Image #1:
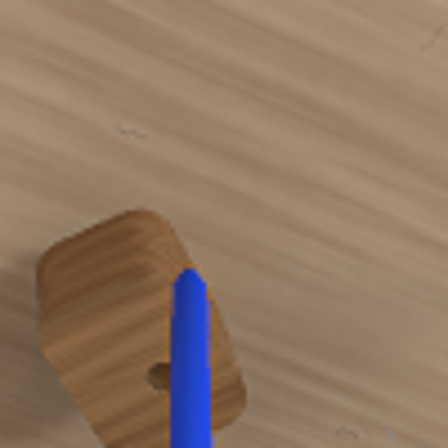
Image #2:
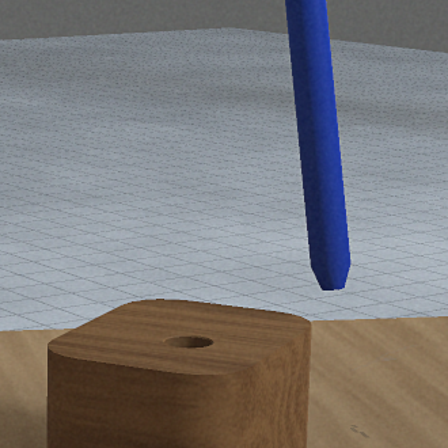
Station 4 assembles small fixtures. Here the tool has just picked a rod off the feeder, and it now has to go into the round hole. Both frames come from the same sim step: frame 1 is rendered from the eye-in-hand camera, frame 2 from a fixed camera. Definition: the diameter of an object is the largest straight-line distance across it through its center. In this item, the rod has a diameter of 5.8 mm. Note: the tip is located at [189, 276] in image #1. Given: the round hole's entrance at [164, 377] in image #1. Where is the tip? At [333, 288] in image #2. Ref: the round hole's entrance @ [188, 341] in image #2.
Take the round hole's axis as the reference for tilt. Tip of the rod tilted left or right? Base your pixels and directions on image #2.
Right
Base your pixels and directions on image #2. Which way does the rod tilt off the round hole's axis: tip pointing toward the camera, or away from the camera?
toward
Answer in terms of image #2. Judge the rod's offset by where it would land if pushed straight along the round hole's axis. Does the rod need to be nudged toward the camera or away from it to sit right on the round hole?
Toward it
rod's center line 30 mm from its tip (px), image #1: [190, 397]
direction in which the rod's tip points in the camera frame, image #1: [0.16, -0.43, 0.89]
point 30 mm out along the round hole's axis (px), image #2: [194, 128]
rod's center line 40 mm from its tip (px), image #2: [306, 13]
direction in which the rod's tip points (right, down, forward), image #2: [0.11, 0.99, 0.09]
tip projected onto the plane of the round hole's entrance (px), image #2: [331, 321]
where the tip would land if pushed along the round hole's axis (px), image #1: [184, 261]
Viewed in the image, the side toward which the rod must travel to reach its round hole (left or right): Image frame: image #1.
Left
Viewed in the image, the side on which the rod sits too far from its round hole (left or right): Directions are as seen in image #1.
Right
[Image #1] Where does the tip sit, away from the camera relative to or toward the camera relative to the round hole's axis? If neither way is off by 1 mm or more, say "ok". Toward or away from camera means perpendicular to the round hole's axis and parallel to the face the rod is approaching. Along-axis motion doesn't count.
toward
